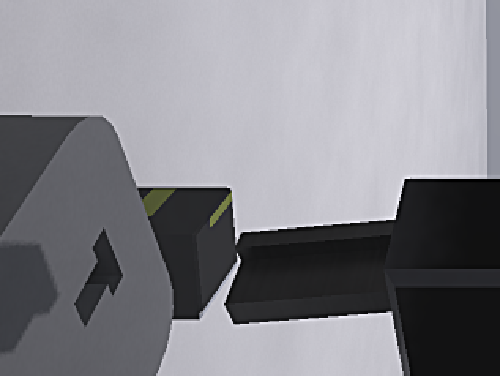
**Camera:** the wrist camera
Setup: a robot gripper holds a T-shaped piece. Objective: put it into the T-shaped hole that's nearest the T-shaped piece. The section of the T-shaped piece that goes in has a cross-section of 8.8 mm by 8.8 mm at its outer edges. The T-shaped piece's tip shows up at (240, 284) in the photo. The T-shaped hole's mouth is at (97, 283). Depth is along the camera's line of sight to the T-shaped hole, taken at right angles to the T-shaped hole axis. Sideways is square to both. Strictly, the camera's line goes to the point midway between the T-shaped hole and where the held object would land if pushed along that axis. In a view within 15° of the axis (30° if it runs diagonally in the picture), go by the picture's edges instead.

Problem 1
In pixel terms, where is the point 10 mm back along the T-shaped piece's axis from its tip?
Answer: (316, 277)
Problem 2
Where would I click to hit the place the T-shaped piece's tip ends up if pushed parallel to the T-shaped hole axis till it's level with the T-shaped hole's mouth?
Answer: (90, 283)
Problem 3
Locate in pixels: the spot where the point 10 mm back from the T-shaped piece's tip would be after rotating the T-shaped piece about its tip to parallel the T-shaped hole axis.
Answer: (319, 284)
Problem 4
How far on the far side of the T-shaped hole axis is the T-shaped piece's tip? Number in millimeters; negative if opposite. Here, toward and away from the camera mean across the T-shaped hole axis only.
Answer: -1.8
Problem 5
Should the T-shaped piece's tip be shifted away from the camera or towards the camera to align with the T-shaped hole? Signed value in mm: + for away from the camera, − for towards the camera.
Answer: 1.8
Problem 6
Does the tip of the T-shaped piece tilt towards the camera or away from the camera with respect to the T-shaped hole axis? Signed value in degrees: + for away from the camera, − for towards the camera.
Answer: 6
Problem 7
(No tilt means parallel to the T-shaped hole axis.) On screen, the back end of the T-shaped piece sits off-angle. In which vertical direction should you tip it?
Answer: Down
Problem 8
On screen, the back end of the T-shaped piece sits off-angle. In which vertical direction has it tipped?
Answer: Up
